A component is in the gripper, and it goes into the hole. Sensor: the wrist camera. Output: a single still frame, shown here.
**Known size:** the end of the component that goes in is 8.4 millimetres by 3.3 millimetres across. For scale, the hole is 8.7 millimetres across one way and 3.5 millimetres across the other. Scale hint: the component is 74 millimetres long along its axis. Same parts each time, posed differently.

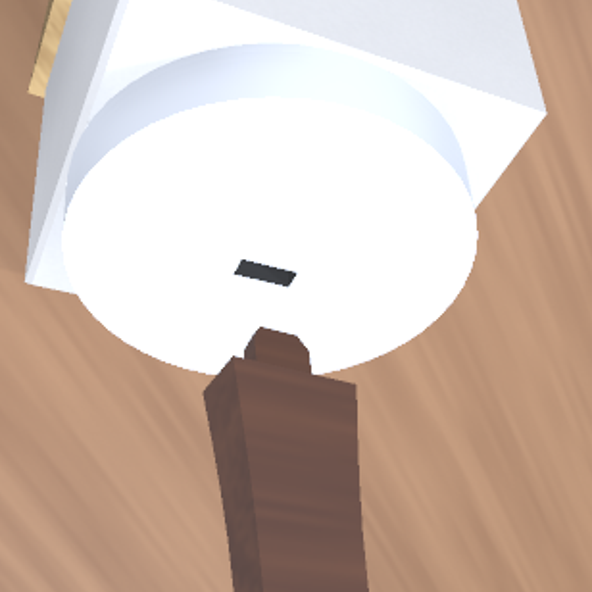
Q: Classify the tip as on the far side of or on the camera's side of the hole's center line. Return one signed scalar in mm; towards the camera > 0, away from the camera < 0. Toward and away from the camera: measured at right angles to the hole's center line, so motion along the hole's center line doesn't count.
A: 2
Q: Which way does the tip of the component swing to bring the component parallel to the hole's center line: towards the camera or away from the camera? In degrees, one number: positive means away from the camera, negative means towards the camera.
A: 2
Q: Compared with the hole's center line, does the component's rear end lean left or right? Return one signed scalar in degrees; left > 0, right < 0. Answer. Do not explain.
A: -2
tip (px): (274, 335)
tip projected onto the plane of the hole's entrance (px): (271, 265)

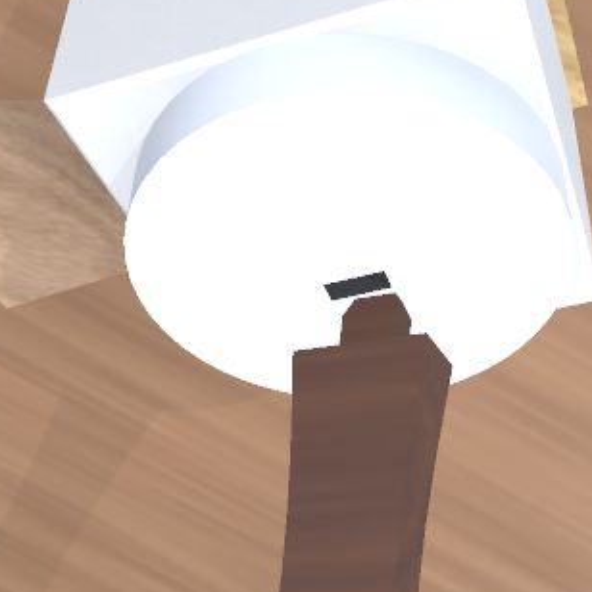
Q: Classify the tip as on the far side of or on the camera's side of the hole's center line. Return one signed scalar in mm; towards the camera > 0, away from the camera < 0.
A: 1
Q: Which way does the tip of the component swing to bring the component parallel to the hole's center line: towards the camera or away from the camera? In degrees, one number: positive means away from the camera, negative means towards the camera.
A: 10
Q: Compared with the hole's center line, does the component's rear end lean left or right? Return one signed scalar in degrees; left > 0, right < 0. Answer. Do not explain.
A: 5
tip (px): (378, 299)
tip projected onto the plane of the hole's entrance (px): (378, 279)

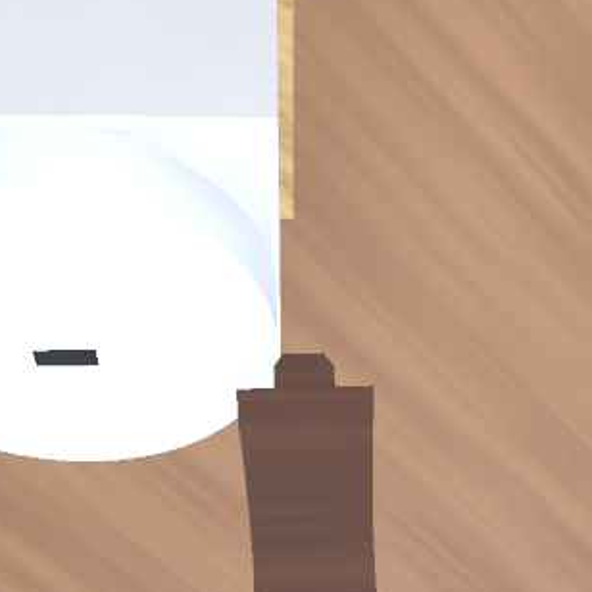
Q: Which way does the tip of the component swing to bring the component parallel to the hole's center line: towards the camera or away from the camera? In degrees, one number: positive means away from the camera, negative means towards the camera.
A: -1
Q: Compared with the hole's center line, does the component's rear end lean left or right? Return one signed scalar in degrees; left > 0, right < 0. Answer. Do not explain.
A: -1
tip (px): (302, 358)
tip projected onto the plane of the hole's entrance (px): (302, 357)

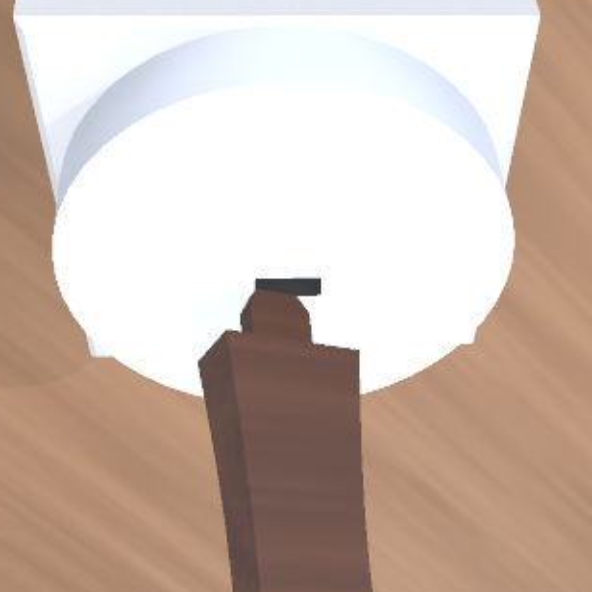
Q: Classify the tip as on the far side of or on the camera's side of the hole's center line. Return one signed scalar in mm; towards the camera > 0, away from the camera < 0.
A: 0
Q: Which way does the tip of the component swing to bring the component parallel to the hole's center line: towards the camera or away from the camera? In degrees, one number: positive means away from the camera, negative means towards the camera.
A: 12
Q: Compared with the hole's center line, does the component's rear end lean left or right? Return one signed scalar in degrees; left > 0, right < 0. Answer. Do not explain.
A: -2
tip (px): (273, 296)
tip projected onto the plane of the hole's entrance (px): (272, 288)

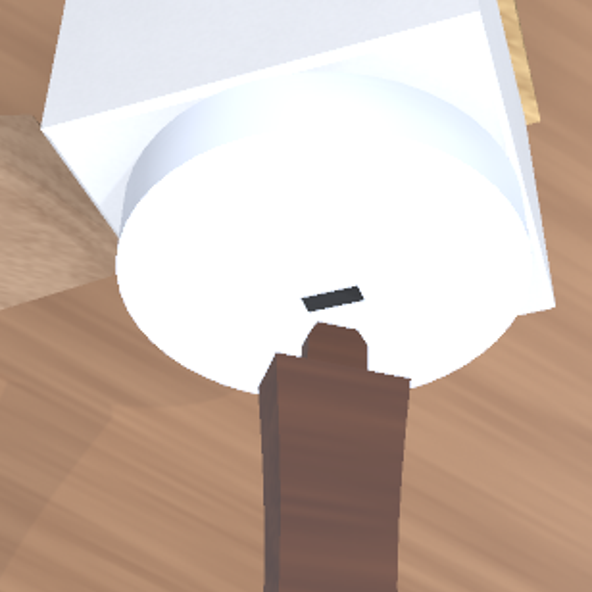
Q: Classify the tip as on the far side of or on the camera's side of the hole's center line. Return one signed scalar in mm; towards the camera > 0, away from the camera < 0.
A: 4
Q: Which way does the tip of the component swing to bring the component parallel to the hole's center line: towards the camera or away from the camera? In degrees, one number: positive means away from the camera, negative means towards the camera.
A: 3
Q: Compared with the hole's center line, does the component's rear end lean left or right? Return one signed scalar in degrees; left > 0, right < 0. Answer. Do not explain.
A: 2
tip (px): (335, 329)
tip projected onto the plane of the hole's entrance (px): (334, 280)
